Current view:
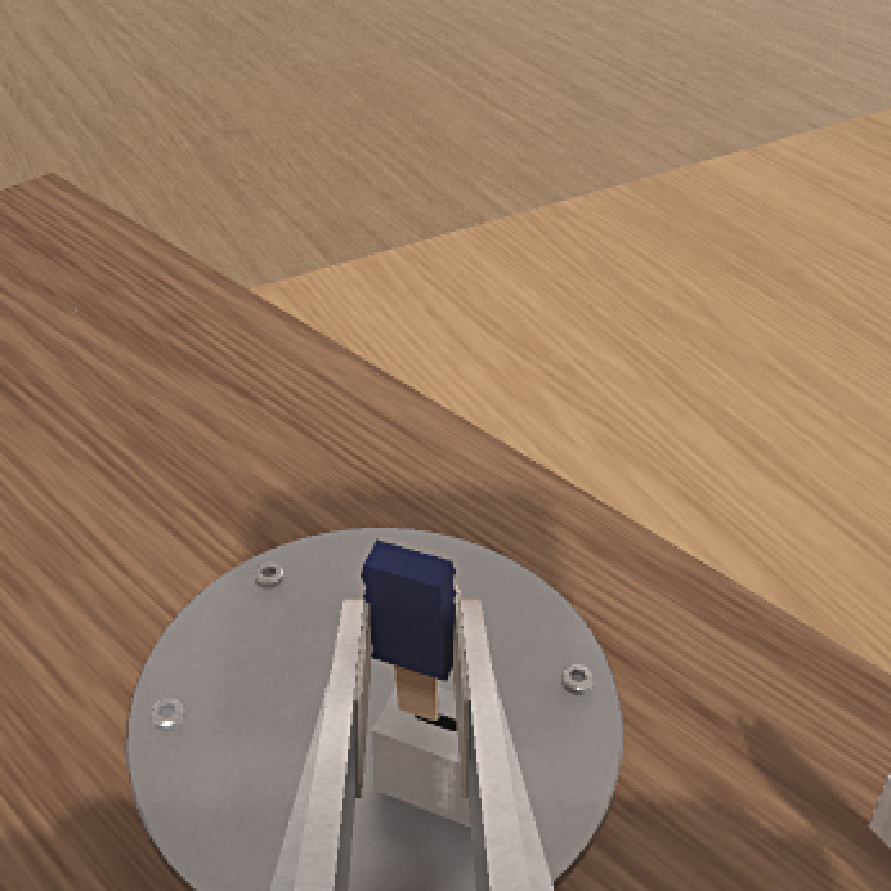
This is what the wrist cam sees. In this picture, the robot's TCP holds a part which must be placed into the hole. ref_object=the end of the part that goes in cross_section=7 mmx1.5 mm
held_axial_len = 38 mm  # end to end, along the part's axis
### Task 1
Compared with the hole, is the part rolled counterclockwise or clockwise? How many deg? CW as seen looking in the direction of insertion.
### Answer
Counterclockwise, 1°
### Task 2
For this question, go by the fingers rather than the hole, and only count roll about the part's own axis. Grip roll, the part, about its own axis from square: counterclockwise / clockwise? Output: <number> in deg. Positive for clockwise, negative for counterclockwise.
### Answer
22
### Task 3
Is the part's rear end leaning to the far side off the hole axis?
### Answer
No
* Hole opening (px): (437, 719)
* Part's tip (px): (418, 712)
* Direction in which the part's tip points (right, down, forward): [0.05, 0.76, 0.65]
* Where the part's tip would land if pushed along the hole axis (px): (418, 723)
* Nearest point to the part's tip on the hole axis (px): (437, 707)
